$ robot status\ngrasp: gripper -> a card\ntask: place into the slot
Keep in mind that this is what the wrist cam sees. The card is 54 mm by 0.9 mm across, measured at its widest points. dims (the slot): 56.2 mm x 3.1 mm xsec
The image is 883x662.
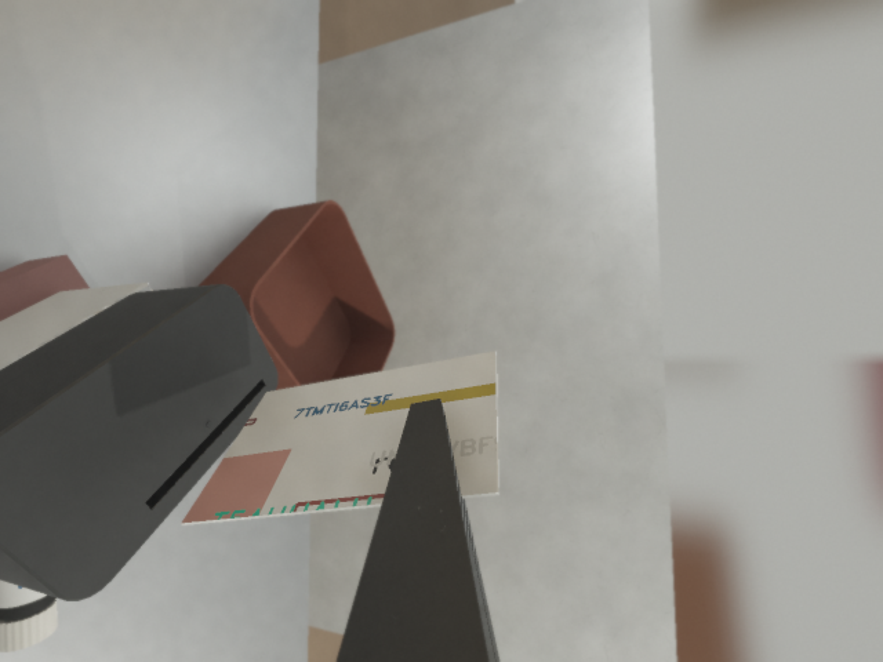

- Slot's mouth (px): (215,434)
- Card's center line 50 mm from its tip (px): (374,427)
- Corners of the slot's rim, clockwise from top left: (262,378), (266,384), (151,509), (145,502)
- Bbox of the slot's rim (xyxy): [145, 378, 266, 509]
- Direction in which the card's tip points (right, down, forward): [-0.95, 0.19, 0.25]
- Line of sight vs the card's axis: 50°
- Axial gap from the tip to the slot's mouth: 11.0 mm
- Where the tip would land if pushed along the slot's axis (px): (205,446)

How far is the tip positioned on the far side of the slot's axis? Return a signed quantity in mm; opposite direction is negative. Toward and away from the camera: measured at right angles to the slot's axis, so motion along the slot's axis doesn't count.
-3.1

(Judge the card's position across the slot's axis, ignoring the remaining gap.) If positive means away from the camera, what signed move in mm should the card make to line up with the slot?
+3.1 mm

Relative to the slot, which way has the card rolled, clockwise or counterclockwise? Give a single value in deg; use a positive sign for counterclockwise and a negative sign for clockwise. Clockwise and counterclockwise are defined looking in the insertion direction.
1

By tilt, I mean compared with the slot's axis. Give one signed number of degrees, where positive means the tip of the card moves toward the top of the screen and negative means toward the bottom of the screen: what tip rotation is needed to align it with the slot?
11

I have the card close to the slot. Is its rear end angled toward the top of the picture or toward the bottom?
Top

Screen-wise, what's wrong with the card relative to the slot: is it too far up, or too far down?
It's too far down on the screen.
